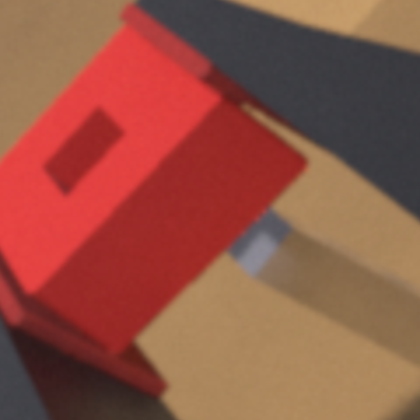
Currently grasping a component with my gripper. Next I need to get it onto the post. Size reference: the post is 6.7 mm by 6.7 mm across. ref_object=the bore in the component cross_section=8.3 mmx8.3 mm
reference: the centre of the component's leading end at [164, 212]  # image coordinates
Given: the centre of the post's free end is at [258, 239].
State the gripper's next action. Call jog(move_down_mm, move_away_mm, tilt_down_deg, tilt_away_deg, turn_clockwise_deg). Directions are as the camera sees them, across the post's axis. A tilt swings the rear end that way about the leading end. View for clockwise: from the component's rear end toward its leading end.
jog(-2.1, 8.3, 8, -2, 0)
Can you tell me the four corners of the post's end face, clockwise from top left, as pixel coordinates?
[263, 201], [293, 227], [252, 278], [224, 250]
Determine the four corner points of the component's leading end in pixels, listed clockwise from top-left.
[206, 79], [316, 163], [117, 360], [43, 251]
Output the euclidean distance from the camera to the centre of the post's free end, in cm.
16.7 cm
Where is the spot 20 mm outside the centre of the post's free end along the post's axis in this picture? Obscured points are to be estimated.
[109, 158]
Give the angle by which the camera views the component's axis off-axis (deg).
60°
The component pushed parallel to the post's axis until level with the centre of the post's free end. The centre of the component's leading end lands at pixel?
[292, 281]
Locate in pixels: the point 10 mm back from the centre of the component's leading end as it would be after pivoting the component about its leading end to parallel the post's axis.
[83, 169]
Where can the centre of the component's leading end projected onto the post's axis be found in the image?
[136, 173]
